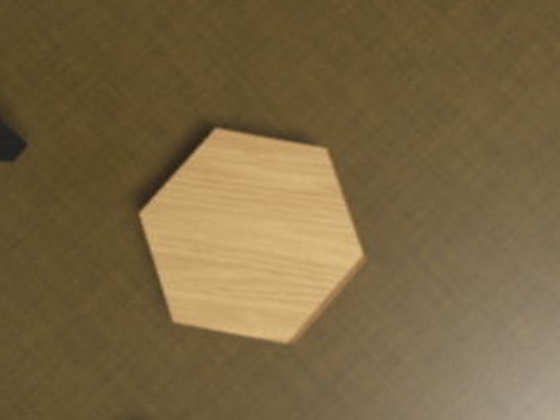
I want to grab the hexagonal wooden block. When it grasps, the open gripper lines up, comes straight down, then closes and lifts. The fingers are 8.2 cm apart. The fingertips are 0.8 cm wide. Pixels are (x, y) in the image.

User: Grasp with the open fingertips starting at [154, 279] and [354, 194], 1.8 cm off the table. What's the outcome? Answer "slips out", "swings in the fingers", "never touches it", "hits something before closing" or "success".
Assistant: success
